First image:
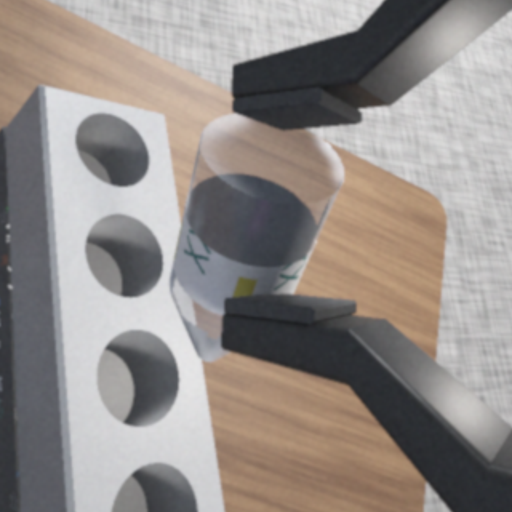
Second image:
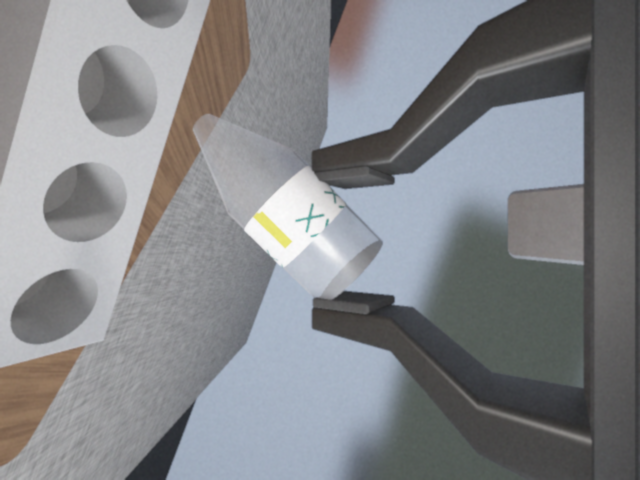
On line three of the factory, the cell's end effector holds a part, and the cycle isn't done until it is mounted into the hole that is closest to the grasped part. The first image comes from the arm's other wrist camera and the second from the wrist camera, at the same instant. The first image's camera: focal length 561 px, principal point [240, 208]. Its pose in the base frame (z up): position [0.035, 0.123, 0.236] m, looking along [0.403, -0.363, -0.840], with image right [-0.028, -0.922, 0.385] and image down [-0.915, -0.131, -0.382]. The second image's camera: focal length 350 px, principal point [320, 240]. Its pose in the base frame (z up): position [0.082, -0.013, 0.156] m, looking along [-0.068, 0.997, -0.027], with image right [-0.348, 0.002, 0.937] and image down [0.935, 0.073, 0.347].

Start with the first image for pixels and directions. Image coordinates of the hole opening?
[140, 376]
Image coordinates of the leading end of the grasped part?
[208, 350]
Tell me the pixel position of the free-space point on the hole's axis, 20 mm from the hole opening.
[182, 362]
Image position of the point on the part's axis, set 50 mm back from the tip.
[262, 184]
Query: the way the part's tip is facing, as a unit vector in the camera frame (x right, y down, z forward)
[-0.22, 0.74, 0.64]
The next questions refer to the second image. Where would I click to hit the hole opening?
[121, 93]
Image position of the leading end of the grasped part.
[201, 122]
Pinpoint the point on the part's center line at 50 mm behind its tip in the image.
[333, 254]
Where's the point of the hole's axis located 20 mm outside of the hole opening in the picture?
[172, 109]
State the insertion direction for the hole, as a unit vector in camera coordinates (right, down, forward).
[-0.88, -0.36, 0.32]
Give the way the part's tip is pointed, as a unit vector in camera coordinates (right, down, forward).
[-0.70, -0.71, -0.07]
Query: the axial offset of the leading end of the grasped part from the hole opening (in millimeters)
30.9 mm
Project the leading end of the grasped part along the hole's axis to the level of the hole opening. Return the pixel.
[121, 96]
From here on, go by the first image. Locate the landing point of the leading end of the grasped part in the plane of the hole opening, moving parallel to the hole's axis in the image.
[139, 373]
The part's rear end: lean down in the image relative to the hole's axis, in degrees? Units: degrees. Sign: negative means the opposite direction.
-28
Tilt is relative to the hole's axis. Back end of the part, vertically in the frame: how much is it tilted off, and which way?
28°, up
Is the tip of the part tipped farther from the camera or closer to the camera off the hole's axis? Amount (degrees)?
farther, 16 degrees
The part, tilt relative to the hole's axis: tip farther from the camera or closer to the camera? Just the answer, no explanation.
farther
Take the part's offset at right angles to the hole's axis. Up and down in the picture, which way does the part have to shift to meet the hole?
Down
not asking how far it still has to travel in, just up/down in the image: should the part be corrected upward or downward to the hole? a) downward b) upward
a
